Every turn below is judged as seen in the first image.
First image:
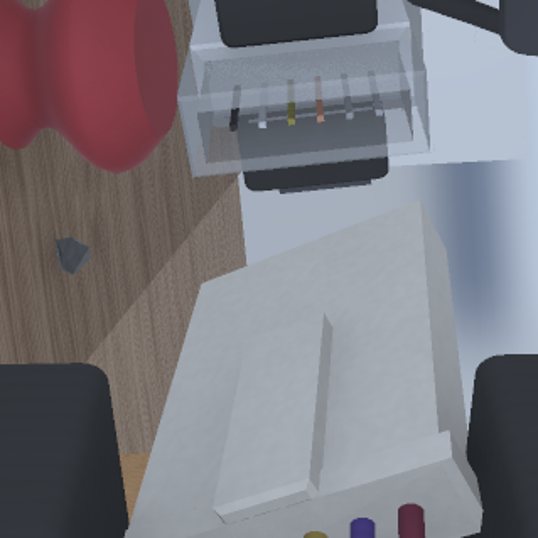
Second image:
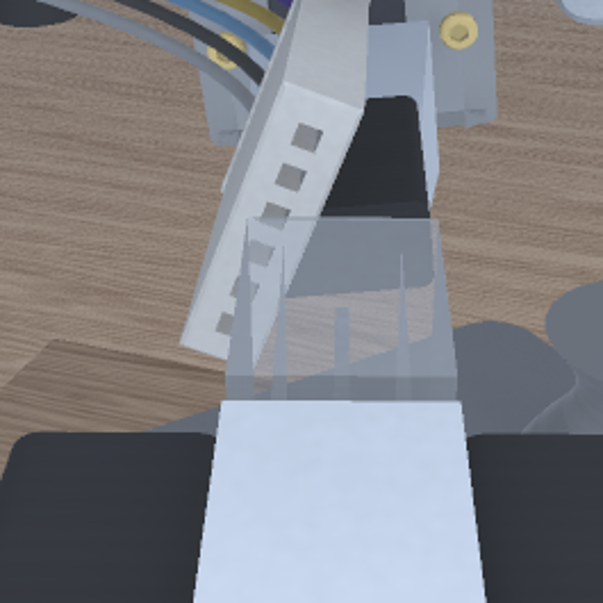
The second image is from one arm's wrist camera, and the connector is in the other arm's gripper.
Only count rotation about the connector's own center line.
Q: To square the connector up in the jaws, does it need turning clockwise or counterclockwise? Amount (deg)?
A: 27 degrees clockwise
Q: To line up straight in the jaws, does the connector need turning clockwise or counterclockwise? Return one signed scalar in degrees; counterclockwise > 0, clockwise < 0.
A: -27
